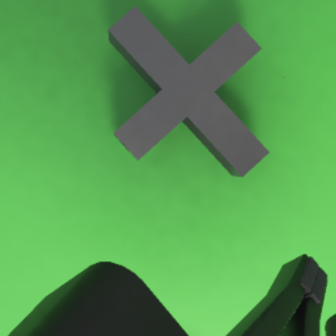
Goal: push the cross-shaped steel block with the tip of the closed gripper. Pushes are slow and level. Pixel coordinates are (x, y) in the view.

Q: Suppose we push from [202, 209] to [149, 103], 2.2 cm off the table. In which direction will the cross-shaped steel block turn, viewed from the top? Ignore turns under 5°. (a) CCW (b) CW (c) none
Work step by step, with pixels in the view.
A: In the view, it goes mostly up.
The center of mass is at [185, 93].
The push's line passes left of the center of mass.
Pushing up, left of the center of mass, turns it clockwise.
Answer: b
